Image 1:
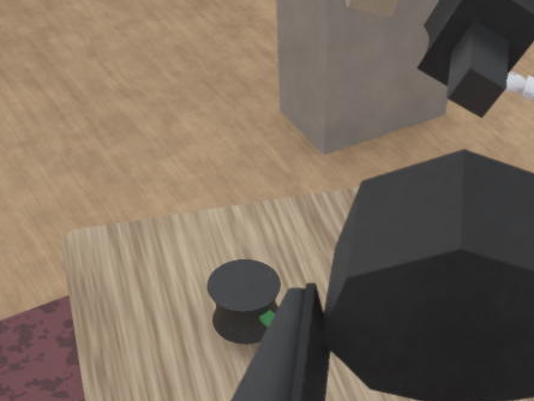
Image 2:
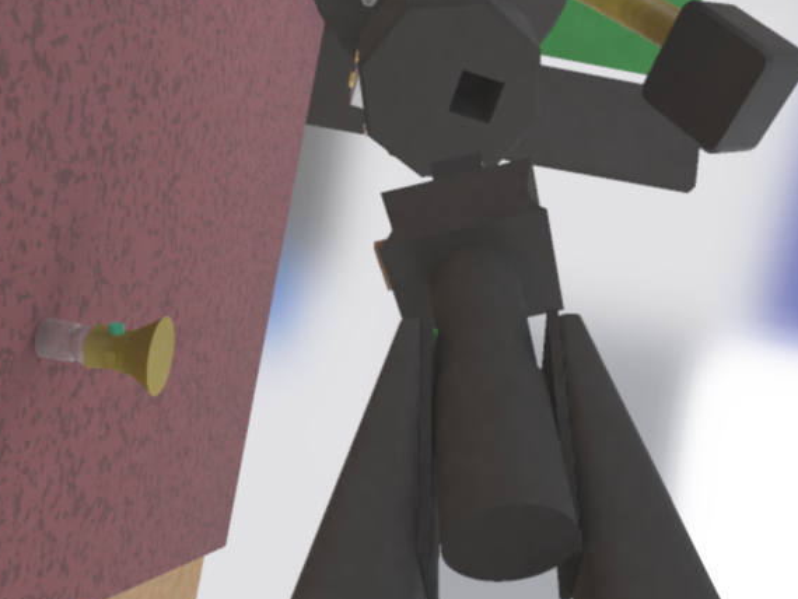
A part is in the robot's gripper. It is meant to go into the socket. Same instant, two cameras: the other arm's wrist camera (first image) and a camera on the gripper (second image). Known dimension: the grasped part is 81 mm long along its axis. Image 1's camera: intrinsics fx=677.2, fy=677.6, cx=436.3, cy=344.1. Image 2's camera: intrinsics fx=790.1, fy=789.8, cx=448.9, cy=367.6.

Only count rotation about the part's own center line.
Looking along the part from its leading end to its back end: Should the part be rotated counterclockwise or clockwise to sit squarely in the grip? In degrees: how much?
Counterclockwise, 11°

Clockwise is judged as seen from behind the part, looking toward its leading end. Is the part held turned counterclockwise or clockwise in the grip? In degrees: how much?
Counterclockwise, 11°

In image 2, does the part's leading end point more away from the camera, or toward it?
Away
